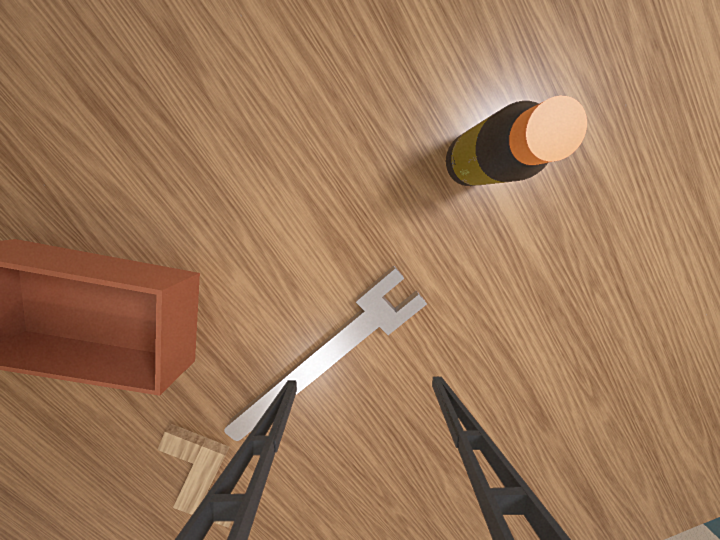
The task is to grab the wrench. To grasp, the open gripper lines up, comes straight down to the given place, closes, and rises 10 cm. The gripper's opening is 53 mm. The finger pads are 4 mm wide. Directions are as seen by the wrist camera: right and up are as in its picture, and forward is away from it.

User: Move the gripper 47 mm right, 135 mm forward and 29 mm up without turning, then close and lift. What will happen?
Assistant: A finger hits the wrench on the way in.

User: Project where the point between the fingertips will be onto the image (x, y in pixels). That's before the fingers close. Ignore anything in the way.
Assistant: (415, 287)

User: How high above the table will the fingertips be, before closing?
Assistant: 9 mm
